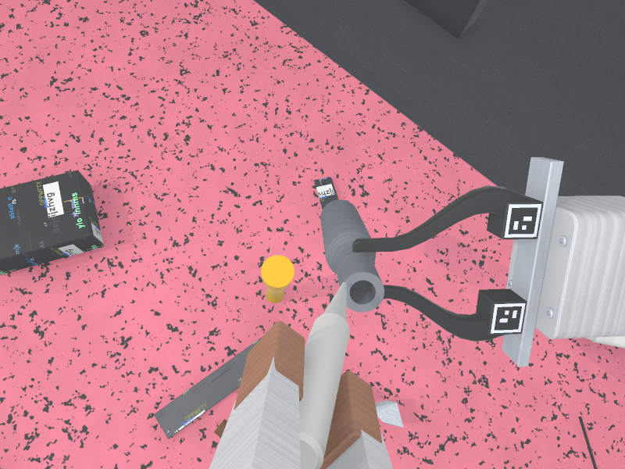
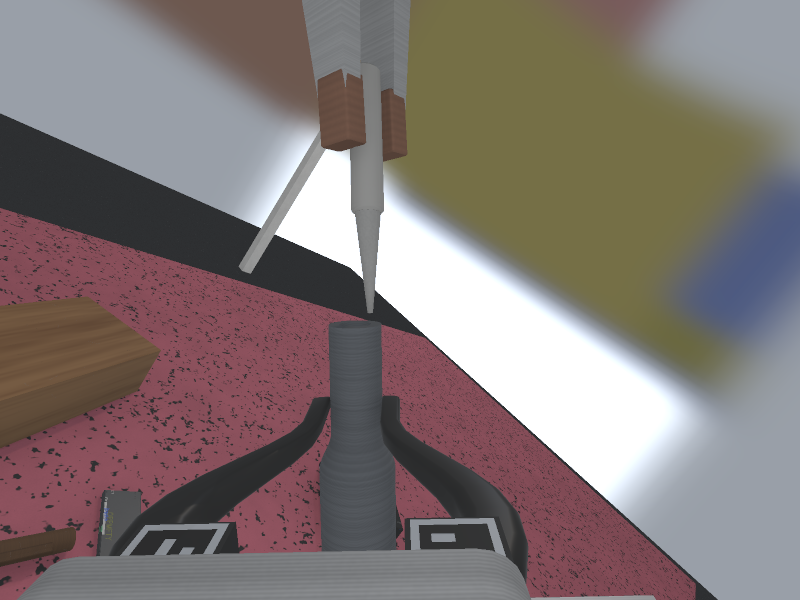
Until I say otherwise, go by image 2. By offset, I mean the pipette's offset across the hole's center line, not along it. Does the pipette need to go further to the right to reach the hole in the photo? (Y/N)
N
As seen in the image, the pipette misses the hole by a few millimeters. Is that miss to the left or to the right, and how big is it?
To the right, 5.2 mm
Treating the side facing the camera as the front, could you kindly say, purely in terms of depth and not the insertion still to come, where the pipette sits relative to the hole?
Behind it
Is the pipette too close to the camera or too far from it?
Too far
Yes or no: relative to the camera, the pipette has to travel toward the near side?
Yes
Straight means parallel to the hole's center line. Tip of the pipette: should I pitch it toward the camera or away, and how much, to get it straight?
Away, 11°
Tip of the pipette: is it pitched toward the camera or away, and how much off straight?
Toward, 11°
